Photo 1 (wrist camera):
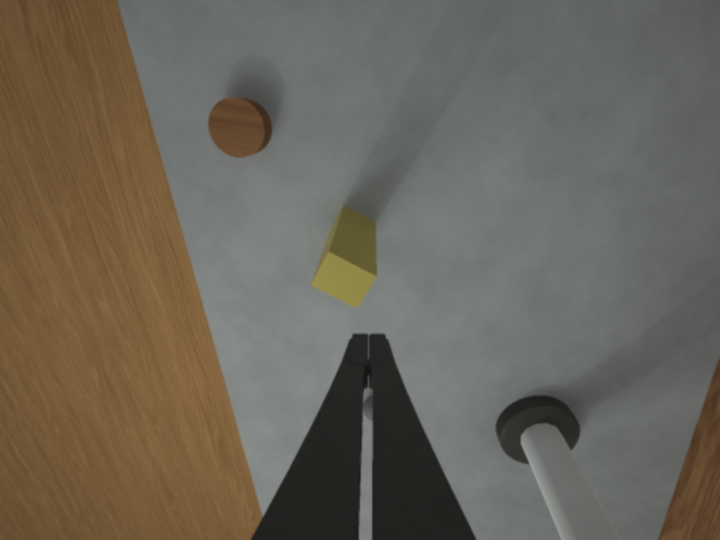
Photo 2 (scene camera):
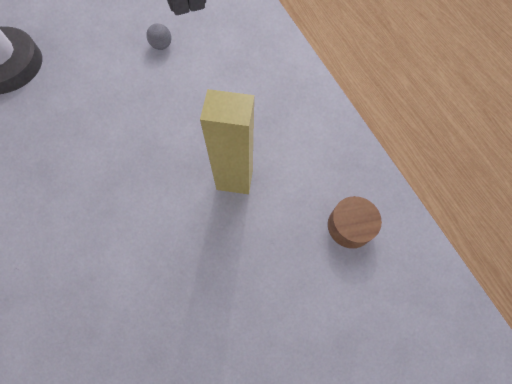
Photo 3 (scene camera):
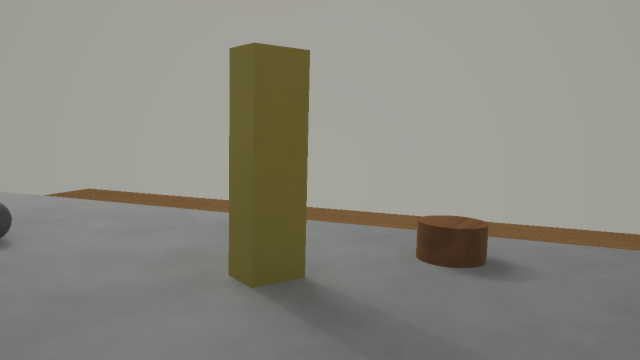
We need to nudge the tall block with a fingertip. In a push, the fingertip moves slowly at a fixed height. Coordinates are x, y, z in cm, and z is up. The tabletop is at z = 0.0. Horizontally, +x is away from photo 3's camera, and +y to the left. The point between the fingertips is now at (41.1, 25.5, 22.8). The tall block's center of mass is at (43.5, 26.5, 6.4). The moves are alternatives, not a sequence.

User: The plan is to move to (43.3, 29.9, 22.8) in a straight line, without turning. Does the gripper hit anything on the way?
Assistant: No

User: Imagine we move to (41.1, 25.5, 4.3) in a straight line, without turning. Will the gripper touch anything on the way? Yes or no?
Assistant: Yes

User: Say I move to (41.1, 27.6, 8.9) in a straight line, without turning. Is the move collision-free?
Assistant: No

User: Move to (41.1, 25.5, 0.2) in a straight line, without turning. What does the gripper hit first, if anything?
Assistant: The tall block
